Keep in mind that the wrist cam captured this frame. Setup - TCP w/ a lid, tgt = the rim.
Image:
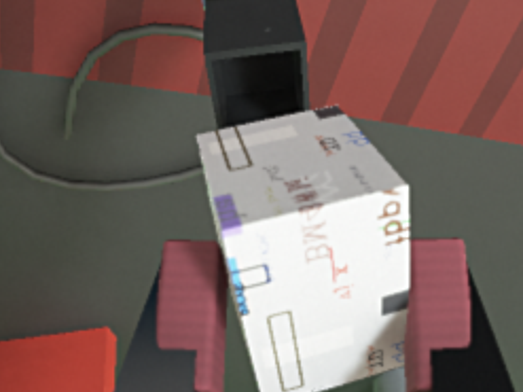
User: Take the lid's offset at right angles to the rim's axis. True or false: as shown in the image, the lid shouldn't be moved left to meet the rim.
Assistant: False

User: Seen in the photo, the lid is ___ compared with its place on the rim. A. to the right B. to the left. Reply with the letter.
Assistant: A

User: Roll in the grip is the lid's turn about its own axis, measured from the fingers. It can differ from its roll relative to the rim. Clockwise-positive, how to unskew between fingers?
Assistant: +5°

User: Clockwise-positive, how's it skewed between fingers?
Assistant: -5°

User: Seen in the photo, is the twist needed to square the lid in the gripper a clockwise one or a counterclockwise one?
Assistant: It's a clockwise twist.

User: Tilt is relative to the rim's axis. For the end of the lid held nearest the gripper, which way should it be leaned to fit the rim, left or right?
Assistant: left

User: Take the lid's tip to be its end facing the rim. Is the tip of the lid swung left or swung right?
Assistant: It's swung left.

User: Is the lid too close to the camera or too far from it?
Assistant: Too far

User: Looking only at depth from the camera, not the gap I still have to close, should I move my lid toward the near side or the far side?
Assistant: Toward the near side.

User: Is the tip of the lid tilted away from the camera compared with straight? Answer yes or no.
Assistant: yes

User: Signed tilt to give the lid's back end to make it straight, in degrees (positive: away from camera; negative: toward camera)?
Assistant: +16°

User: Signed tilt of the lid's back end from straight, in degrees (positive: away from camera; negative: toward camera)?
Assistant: -16°
